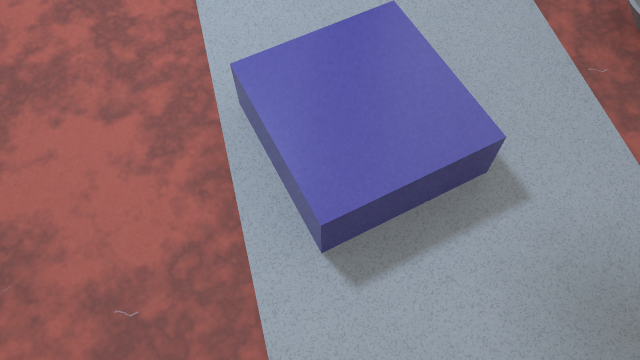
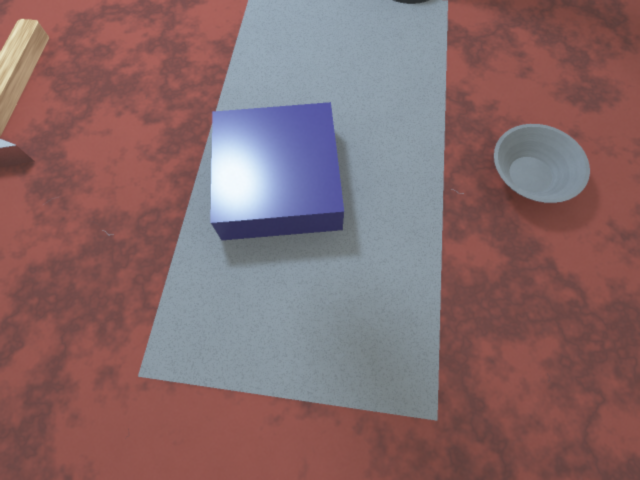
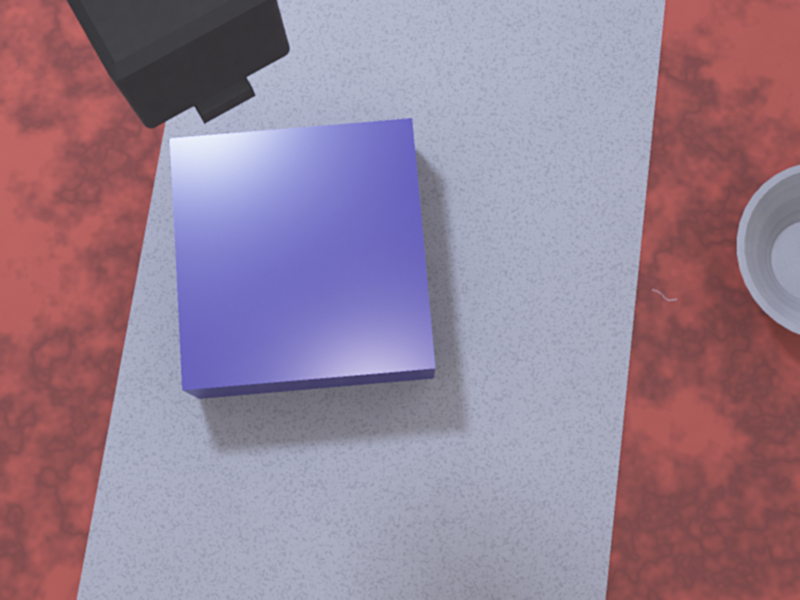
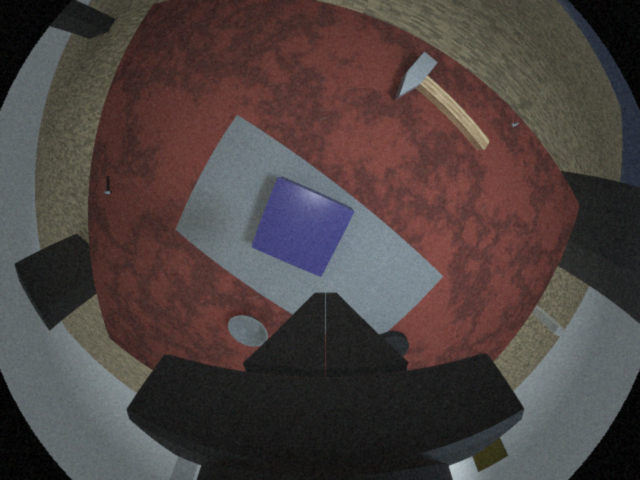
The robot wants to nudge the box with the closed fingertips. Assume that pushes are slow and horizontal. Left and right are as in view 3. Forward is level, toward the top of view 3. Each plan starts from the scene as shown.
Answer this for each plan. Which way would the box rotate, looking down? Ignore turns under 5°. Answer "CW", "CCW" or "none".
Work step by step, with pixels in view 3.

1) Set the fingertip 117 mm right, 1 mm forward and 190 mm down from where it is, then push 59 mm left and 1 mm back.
Center of mass: [303, 260]
Path: [508, 192] to [382, 196]
Looking along the push, its line passes 27 mm right of the center of mass.
Pushing on the right turns it counterclockwise.
Answer: CCW

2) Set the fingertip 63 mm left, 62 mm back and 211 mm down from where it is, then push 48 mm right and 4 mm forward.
Center of mass: [303, 260]
Path: [127, 334] to [227, 325]
Looking along the push, its line passes 26 mm right of the center of mass.
Pushing on the right turns it counterclockwise.
Answer: CCW

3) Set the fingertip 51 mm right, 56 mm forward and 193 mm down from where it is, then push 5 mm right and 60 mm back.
Center of mass: [303, 260]
Path: [367, 83] to [376, 205]
Looking along the push, its line passes 36 mm left of the center of mass.
Pushing on the left turns it clockwise.
Answer: CW

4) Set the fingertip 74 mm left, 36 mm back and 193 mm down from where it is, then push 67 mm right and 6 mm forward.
Center of mass: [303, 260]
Path: [97, 272] to [241, 260]
Looking along the push, its line passes 1 mm left of the center of mass.
That leaves almost no lever to turn it.
Answer: none

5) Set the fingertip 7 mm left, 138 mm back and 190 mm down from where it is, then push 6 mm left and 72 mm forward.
Center of mass: [303, 260]
Path: [233, 497] to [224, 336]
Looking along the push, its line passes 38 mm left of the center of mass.
Pushing on the left turns it clockwise.
Answer: CW

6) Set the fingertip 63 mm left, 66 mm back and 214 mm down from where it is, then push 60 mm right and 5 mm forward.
Center of mass: [303, 260]
Path: [128, 343] to [255, 332]
Looking along the push, its line passes 30 mm right of the center of mass.
Pushing on the right turns it counterclockwise.
Answer: CCW
